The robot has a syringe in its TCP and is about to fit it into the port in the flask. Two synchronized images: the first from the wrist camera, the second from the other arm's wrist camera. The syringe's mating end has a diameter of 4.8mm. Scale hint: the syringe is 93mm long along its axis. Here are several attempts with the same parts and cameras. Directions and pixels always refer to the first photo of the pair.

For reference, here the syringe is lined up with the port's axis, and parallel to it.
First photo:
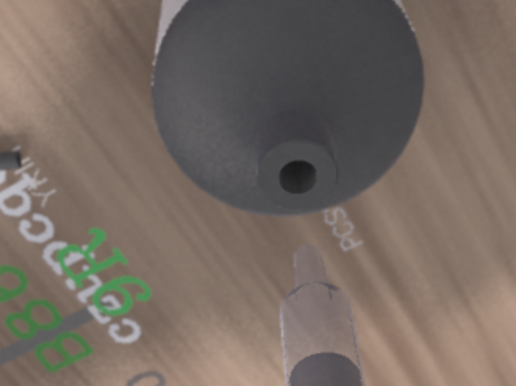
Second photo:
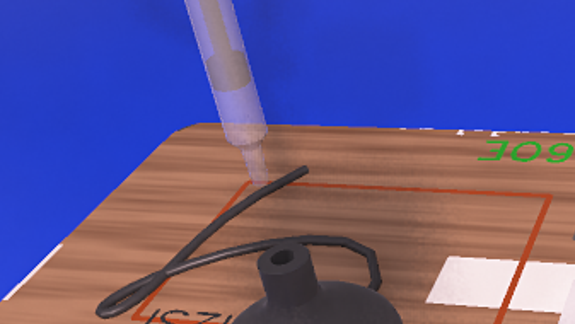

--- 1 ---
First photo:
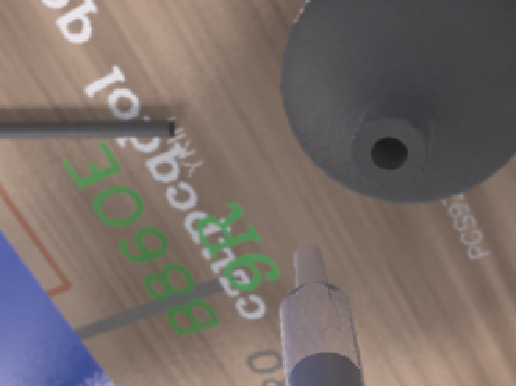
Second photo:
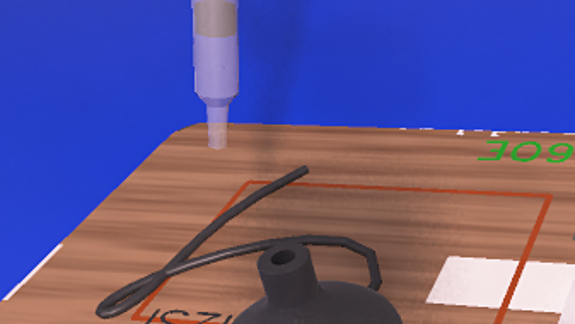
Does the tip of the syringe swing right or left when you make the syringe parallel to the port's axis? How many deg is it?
Right, 15 degrees
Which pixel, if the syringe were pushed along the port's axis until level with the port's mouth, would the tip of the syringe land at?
(346,146)
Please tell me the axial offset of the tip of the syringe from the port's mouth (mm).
36 mm

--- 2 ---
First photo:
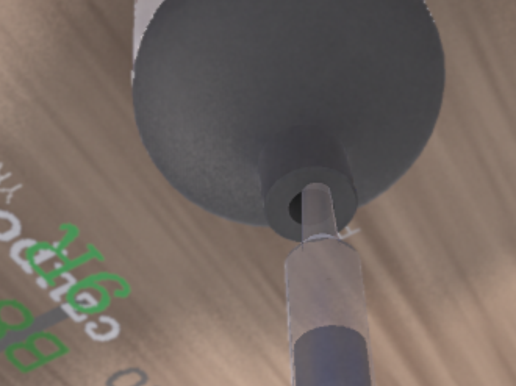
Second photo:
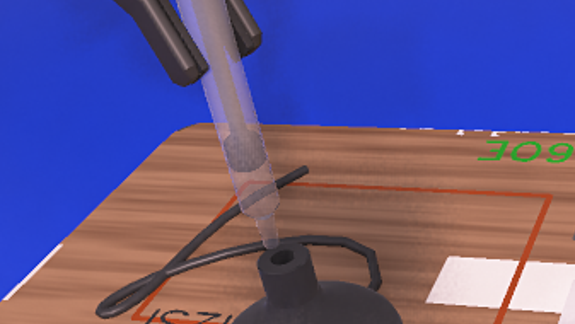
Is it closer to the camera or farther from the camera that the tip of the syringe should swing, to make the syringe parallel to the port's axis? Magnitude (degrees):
Farther, 6 degrees
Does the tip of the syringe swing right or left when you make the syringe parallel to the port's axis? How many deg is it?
Left, 5 degrees
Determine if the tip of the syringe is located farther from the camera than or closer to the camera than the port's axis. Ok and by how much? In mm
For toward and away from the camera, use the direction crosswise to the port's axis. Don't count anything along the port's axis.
Closer, 4 mm
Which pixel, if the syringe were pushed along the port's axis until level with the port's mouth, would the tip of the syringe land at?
(314,183)
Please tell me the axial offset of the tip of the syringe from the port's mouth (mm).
2 mm

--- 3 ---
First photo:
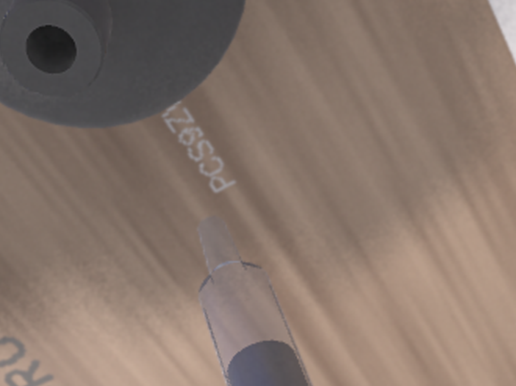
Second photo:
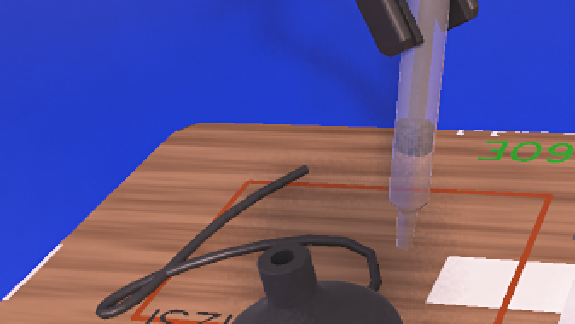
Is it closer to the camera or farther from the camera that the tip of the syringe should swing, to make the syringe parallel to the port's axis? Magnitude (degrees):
Farther, 4 degrees
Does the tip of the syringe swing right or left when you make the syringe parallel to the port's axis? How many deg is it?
Right, 14 degrees
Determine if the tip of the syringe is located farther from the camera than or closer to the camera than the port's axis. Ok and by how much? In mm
Farther, 21 mm
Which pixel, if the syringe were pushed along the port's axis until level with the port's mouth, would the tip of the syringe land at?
(211,216)
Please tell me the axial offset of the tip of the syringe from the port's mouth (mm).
3 mm

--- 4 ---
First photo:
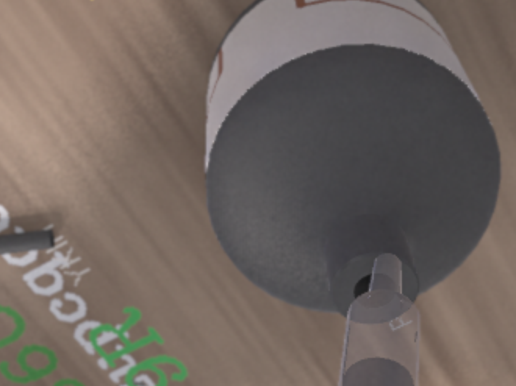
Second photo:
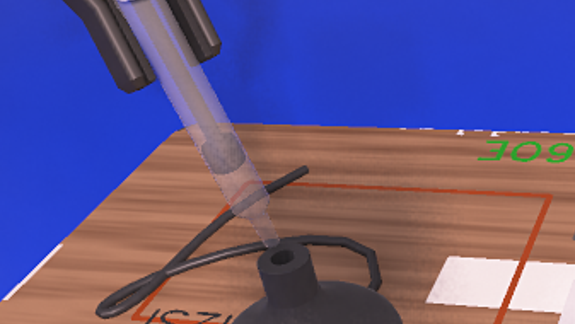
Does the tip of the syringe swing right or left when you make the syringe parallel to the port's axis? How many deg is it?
Left, 10 degrees
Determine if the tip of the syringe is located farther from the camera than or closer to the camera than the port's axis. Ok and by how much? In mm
Closer, 5 mm
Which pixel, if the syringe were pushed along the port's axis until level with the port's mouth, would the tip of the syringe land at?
(386,258)
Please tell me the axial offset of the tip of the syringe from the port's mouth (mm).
2 mm
